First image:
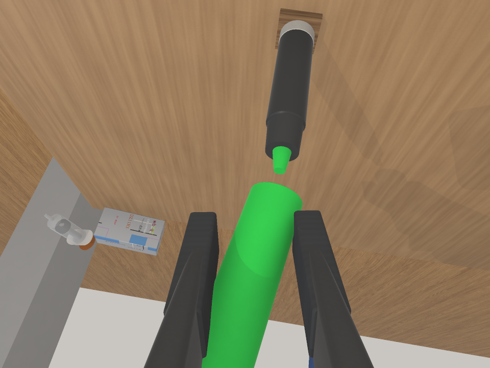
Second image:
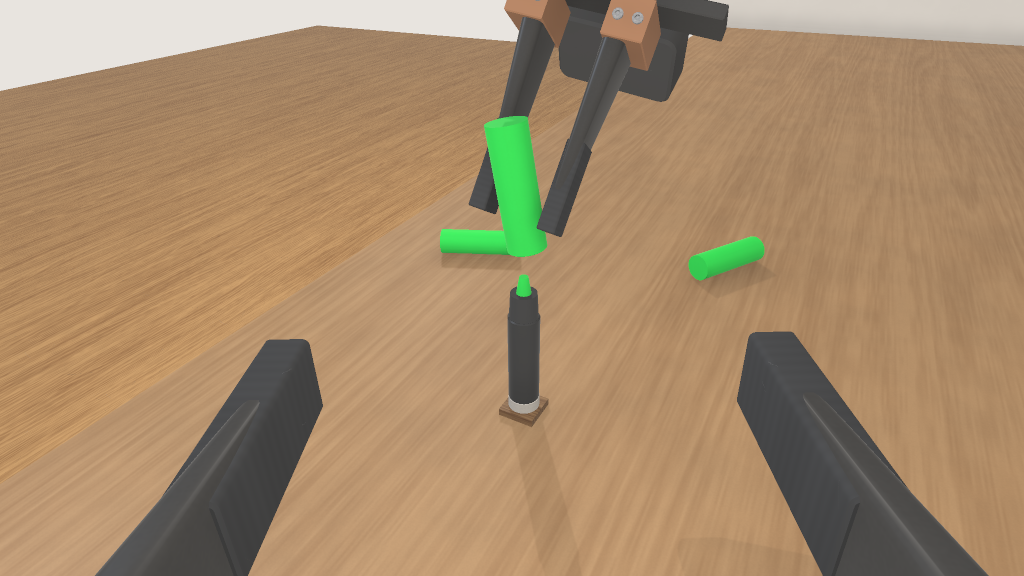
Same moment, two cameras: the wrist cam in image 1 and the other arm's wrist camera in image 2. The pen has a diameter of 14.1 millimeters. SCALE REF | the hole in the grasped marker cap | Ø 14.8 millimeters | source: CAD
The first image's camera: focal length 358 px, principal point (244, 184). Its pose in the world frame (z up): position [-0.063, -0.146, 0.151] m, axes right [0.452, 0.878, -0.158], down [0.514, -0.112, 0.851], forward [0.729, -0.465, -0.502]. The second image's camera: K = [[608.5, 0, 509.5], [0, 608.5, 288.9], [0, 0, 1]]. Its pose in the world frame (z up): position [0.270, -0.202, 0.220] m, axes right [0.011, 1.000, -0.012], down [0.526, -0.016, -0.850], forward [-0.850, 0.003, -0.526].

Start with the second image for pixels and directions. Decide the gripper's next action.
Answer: Tilt the grasped marker cap's tail end 9° right and 5° closer to the camera, pivoting on its leading end. Shift the grasped marker cap 1.6 mm left and 3.1 mm closer to the camera. Then guide it straight on.
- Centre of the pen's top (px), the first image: (279, 170)
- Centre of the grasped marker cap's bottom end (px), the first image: (276, 197)
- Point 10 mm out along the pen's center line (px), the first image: (276, 195)
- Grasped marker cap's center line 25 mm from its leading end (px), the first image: (252, 266)
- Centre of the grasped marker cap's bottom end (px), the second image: (527, 248)
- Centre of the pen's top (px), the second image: (523, 276)
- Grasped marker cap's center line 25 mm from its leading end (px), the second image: (518, 195)
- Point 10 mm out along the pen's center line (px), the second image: (523, 257)
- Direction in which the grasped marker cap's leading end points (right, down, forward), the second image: [0.17, 0.88, 0.45]
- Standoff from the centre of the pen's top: 12.8 mm
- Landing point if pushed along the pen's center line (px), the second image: (527, 273)
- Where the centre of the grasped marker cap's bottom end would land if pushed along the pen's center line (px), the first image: (280, 165)
